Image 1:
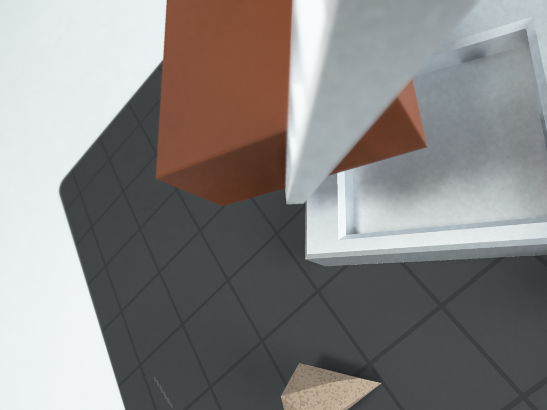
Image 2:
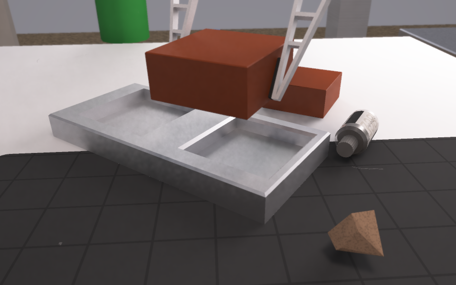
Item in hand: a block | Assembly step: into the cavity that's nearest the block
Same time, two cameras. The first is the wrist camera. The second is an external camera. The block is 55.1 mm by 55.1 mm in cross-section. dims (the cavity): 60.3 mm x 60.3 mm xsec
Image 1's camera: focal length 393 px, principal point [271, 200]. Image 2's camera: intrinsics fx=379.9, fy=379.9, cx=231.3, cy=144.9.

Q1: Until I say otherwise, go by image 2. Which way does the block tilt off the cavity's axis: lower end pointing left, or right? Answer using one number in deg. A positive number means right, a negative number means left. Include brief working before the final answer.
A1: Lower end at [224, 90]
20 mm back along its center line: [223, 53]
If it were straight, that would be at [223, 53]
The difference has a component of 0.5 px left
At about 1.96 px/mm, that's 0.5 / 1.96 = 0.3 mm
Its top leans asin(0.3 / 20) = 1° that way, so its lower end points right
Answer: 1

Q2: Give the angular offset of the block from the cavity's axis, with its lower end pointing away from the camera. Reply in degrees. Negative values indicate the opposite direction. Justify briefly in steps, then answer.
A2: Lower end at [224, 90]
20 mm back along its center line: [223, 53]
If it were straight, that would be at [223, 53]
The difference has a component of 0.2 px toward the camera
At about 0.51 px/mm, that's 0.2 / 0.51 = 0.4 mm
Its top leans asin(0.4 / 20) = 1° that way, so its lower end points away from the camera
Answer: 1

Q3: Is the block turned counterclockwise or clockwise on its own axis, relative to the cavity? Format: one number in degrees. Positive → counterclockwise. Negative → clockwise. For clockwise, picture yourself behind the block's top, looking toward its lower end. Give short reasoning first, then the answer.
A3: Across its lower end, its midline runs from [182, 83] to [271, 99]
Matched to the cavity, that would run from [185, 81] to [269, 101]
So it's rolled about 6° counterclockwise
Answer: 6

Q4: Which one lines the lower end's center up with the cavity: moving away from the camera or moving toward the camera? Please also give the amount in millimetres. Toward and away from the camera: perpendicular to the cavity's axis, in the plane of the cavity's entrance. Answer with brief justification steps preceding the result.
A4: Image 2: lower end at [224, 90], cavity at [249, 141]
Image 1: lower end at [302, 88], cavity at [430, 133]
Let g be the gap along the axis, d the offset away from image 2's camera, and s the offset to the right in image 2
s ≈ -14.6 mm
In image 2 it looks 26.7 mm out along the axis: 0.89 g + 0.46 d + 0.02 s = 26.7
In image 1 it looks -24.1 mm across the axis (right is positive): 0.95 d + 0.31 s = -24.1
Solving: g = 41.0 mm, d = -20.6 mm
Answer: away, 20.6 mm
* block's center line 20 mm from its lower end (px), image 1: [260, 44]
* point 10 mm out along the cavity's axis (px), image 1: [424, 119]
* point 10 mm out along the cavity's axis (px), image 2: [249, 126]
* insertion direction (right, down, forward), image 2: [0.01, 0.88, 0.47]
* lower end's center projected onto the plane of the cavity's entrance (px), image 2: [225, 157]
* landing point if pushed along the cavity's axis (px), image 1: [355, 147]

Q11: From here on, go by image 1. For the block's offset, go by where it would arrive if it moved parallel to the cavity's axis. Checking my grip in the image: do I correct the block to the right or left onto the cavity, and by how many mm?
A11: Right, 25.2 mm

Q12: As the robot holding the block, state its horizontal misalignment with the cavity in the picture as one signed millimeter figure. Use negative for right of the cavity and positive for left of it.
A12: +25.2 mm
